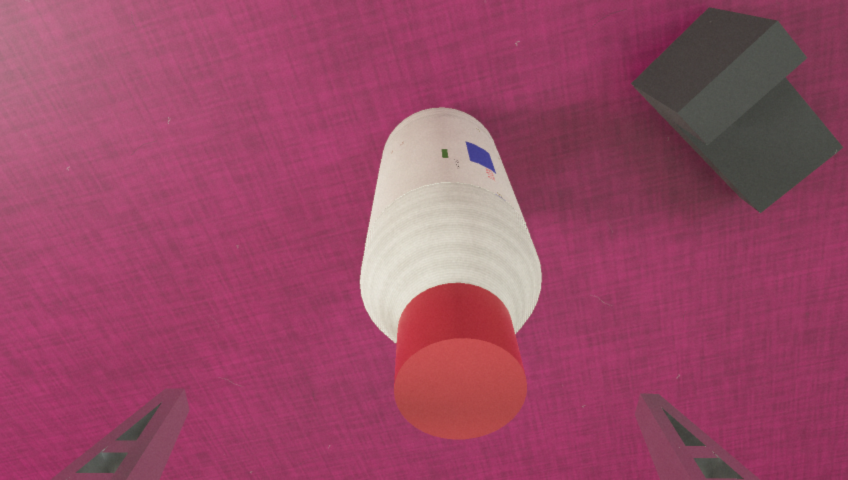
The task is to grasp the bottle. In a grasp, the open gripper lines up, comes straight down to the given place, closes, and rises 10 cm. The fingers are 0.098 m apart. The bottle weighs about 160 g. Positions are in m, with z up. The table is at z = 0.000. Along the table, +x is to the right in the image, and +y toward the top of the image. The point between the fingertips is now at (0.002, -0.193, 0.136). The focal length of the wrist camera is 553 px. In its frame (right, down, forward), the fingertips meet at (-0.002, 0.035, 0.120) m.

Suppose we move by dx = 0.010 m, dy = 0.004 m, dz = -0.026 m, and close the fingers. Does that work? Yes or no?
Yes
